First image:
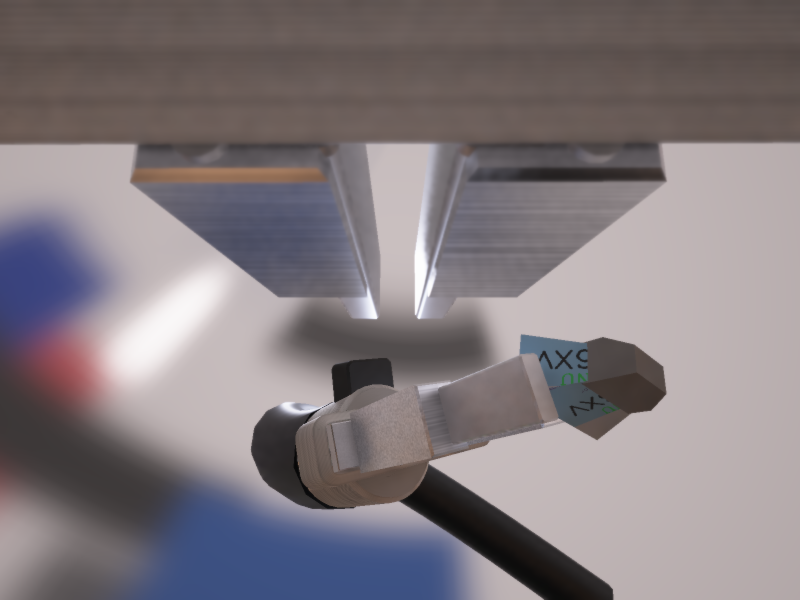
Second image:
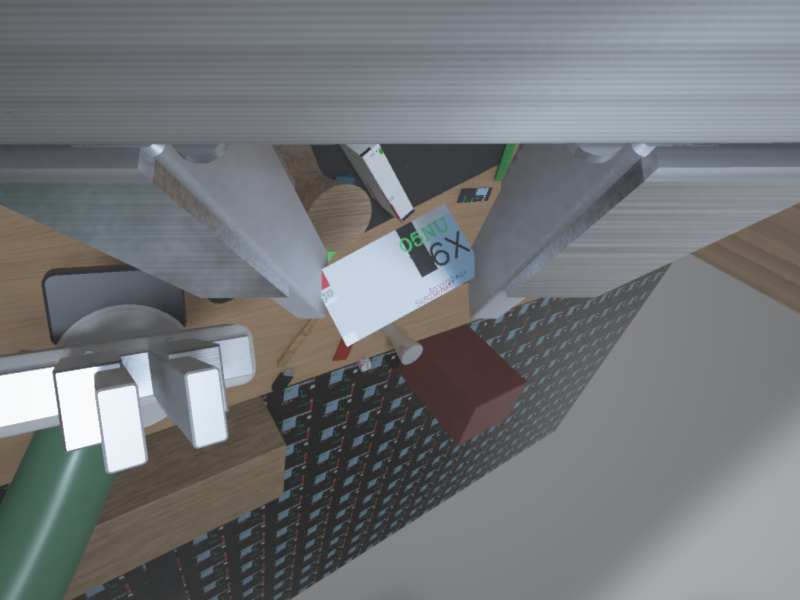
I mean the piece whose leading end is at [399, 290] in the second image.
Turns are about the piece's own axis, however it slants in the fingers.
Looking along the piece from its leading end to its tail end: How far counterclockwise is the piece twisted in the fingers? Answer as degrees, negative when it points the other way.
-29
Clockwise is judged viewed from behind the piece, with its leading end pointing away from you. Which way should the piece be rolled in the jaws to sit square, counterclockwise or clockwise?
clockwise
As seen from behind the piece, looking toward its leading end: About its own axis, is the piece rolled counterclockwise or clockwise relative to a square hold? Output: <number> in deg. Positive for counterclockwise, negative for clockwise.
29
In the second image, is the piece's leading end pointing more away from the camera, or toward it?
away
